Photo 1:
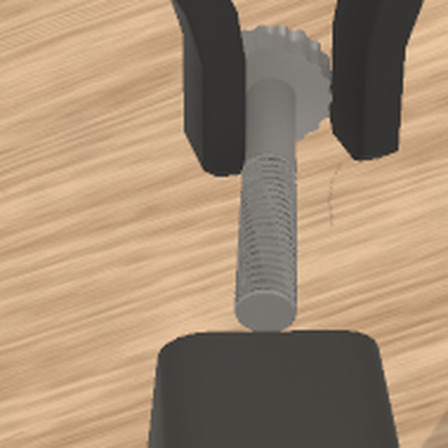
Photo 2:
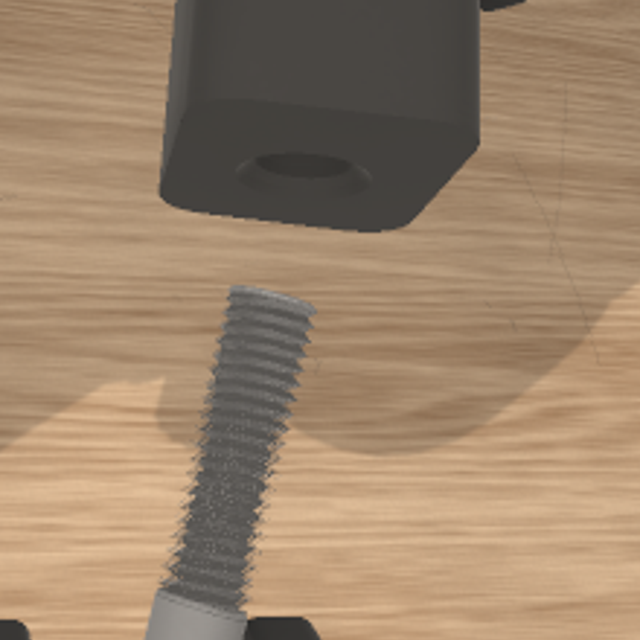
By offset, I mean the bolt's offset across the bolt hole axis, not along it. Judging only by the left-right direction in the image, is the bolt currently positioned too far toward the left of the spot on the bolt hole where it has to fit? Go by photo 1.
No
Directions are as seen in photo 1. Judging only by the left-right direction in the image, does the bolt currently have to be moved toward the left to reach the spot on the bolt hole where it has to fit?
Yes
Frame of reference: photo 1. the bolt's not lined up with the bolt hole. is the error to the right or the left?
to the right
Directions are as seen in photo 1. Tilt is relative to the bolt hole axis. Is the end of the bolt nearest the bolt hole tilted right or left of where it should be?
left
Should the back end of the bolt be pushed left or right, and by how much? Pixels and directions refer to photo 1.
Left, 7°
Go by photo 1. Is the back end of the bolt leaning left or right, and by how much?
Right, 7°
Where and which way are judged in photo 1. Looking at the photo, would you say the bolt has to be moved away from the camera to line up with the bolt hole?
Yes
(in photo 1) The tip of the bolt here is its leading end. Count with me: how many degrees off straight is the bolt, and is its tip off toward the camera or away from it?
10 degrees, toward the camera.
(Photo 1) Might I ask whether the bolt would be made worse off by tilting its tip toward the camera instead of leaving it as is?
Yes
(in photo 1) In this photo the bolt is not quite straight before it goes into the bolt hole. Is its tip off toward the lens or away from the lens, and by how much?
Toward the lens, 10°
